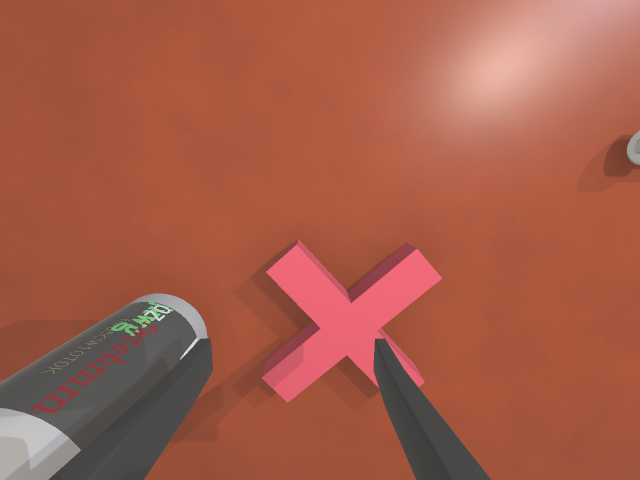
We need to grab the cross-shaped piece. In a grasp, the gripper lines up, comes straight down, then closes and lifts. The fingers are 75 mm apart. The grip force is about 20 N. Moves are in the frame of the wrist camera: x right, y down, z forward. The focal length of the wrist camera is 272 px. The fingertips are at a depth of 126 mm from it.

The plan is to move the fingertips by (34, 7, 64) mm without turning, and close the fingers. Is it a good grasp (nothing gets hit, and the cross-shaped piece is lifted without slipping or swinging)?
Yes
